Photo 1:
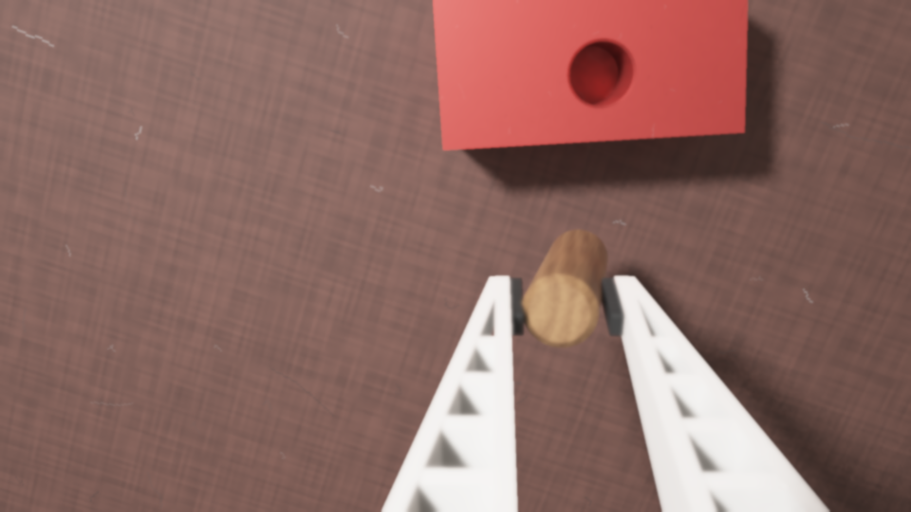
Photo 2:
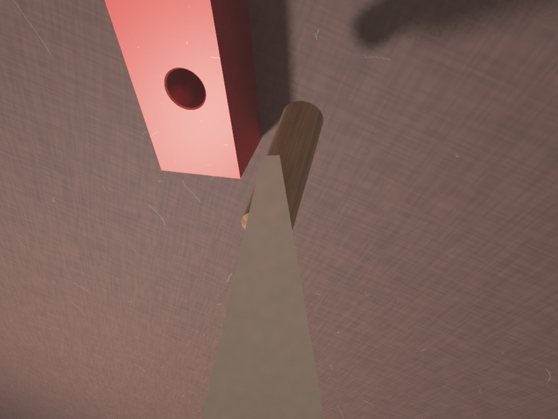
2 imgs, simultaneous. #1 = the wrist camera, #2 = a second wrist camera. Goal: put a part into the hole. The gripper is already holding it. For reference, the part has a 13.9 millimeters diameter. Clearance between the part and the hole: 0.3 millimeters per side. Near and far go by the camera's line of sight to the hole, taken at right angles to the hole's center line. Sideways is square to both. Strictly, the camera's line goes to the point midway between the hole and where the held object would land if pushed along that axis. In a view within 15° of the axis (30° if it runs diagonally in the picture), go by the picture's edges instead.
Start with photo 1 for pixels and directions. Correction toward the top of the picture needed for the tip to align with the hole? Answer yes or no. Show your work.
Tip at (578, 256), hole at (601, 73)
Gap along the axis ≈ 1.1 mm
Pushed straight in, it lands at (578, 255)
Its miss has a component of 182.2 px toward the bottom of the picture
Scale that way ≈ 4.25 px/mm
Offset = 182.2 / 4.25 = 42.9 mm
Final answer: yes
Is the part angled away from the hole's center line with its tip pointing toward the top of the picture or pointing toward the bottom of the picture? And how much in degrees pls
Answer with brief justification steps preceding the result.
Tip at (578, 256)
30 mm back along its center line: (567, 288)
If it were straight, that would be at (594, 290)
The difference has a component of 1.2 px toward the top of the picture
At about 4.78 px/mm, that's 1.2 / 4.78 = 0.3 mm
Its tail end leans asin(0.3 / 30) = 1° that way, so its tip points toward the bottom of the picture
Final answer: down, 1 deg
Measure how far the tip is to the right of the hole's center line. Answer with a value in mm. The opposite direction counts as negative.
-3.8
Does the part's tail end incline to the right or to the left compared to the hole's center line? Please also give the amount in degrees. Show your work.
Tip at (578, 256)
30 mm back along its center line: (567, 288)
If it were straight, that would be at (594, 290)
The difference has a component of 26.6 px to the left
At about 5.0 px/mm, that's 26.6 / 5.0 = 5.3 mm
Its tail end leans asin(5.3 / 30) = 10° that way, so its tip points to the right
Final answer: left, 10 deg
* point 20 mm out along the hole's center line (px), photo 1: (615, 72)
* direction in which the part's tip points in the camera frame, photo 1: [0.23, -0.21, 0.95]
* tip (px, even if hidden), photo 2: (303, 115)
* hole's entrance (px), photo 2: (185, 89)
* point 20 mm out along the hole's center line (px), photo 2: (158, 117)
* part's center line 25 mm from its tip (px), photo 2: (285, 169)
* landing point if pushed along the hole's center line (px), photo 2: (304, 113)
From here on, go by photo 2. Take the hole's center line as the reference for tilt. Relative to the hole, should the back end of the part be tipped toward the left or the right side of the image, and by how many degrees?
Toward the left side, 5 degrees
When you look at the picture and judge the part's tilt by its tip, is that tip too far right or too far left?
The tip is too far left.
